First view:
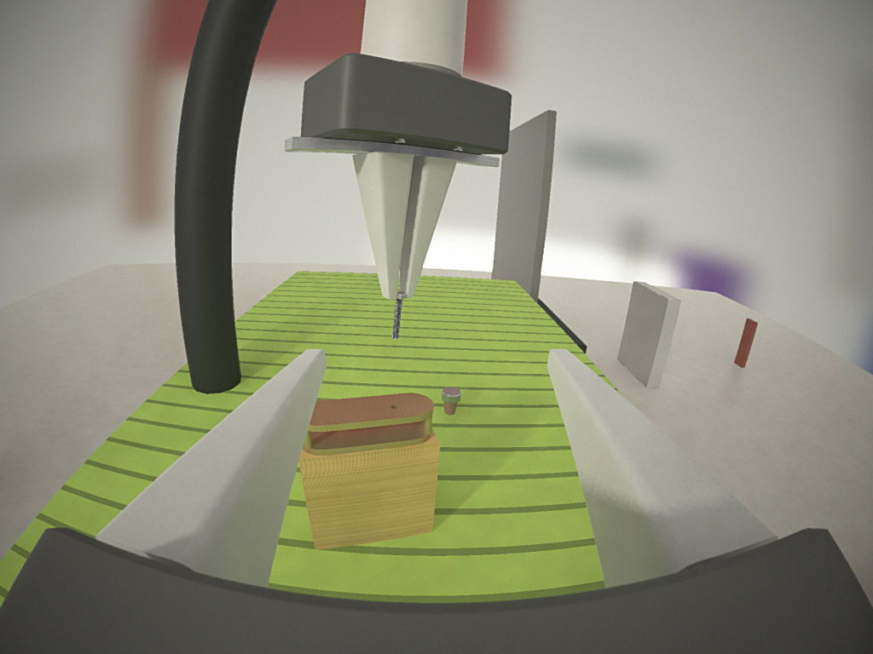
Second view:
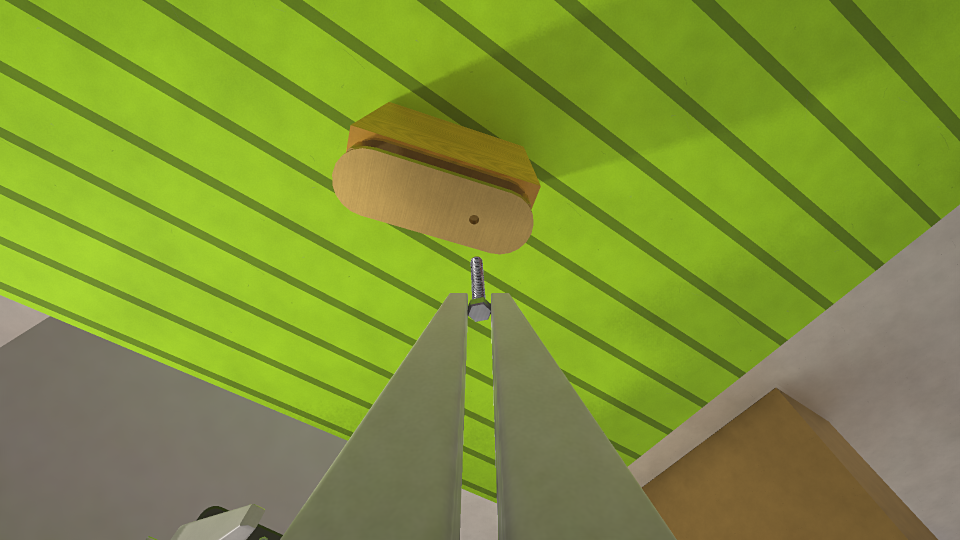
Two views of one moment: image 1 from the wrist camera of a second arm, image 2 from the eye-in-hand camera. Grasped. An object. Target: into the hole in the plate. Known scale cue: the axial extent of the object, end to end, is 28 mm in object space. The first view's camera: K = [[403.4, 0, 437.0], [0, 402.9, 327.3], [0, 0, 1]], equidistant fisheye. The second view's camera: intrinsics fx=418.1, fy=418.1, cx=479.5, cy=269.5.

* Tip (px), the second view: [476, 261]
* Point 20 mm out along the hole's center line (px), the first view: [394, 378]
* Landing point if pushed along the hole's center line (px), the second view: [477, 213]
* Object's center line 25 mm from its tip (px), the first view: [399, 297]
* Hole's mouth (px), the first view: [394, 406]
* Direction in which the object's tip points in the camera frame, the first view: [-0.13, 0.92, 0.37]
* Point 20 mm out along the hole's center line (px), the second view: [473, 238]
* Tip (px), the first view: [395, 338]
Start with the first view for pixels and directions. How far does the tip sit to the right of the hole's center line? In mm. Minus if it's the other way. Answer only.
-0.3
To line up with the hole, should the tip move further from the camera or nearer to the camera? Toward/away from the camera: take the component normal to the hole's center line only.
Nearer
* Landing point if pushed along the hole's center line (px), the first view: [393, 404]
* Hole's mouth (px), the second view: [474, 219]
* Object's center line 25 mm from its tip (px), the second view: [479, 307]
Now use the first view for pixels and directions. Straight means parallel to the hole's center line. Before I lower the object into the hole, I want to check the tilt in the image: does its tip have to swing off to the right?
Yes
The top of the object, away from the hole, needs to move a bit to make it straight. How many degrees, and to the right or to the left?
4° to the left
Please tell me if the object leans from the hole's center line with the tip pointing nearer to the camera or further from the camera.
Further
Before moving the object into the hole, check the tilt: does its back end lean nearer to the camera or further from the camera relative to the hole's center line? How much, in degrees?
Nearer, 2°
